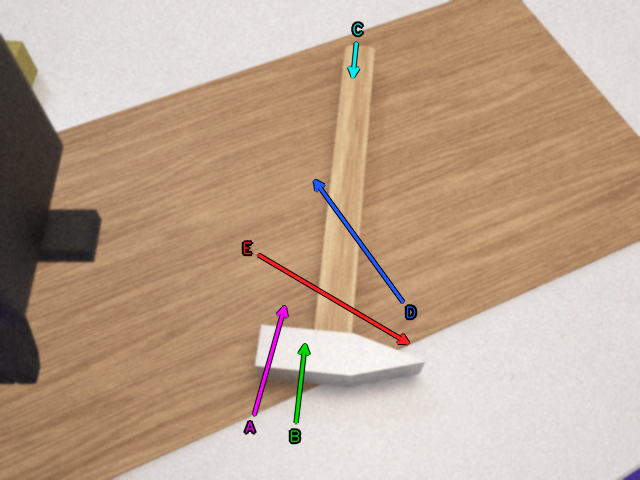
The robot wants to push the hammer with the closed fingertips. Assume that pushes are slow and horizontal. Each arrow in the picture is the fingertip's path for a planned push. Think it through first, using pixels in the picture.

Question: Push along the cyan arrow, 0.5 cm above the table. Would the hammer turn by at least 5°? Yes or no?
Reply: Center of mass: [328, 330]
Path: [356, 43] to [353, 76]
Looking along the push, its line passes 0.1 cm right of the center of mass.
That leaves almost no lever to turn it.
Answer: No
